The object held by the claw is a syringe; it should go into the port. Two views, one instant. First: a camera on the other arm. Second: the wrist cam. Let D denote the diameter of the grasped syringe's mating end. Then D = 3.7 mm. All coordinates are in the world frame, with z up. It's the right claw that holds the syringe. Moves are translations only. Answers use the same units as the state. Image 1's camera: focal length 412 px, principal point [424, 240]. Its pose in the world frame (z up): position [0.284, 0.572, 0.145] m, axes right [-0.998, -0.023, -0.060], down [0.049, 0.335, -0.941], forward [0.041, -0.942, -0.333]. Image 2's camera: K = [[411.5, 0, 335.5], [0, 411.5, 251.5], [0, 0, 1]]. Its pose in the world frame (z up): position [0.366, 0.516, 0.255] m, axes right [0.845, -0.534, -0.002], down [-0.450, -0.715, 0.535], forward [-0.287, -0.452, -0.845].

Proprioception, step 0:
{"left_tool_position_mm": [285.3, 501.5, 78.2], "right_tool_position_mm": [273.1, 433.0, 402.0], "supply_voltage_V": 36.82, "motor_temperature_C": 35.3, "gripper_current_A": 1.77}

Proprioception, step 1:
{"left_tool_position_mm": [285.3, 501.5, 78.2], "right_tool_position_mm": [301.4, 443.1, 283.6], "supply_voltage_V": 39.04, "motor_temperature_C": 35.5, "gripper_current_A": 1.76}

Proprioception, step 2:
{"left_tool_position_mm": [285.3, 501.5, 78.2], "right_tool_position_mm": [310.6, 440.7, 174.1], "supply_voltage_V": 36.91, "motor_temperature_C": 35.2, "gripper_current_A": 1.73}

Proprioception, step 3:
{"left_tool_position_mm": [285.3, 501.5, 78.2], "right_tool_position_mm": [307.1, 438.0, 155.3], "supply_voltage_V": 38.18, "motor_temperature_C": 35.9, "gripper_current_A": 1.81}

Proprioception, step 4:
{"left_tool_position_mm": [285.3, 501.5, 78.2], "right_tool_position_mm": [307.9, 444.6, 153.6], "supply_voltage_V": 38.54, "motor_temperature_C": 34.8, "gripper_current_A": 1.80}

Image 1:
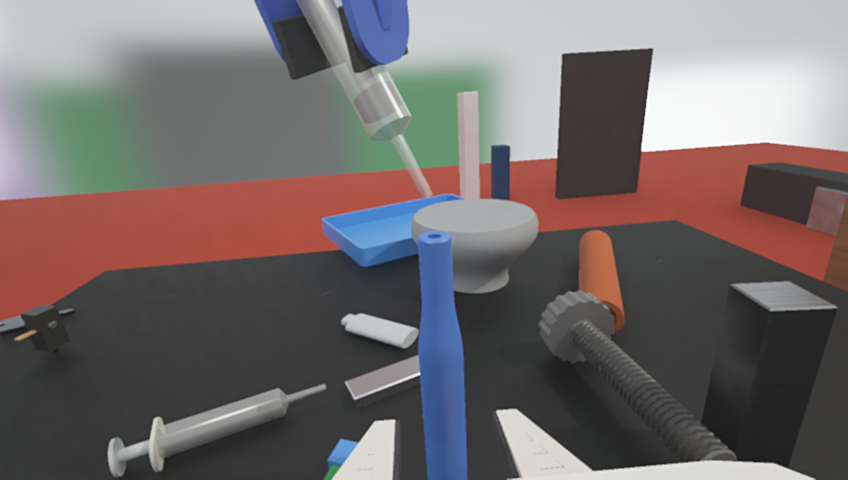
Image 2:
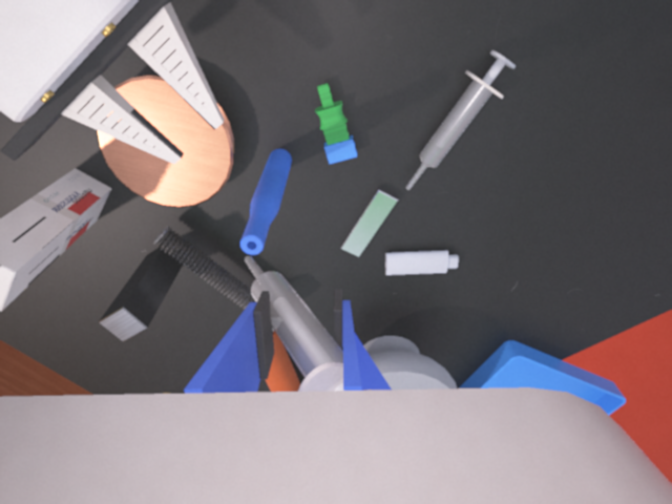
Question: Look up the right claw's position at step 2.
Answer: [310.6, 440.7, 174.1]
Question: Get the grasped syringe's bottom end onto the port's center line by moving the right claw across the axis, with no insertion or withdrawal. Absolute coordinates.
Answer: [306.7, 444.3, 153.6]
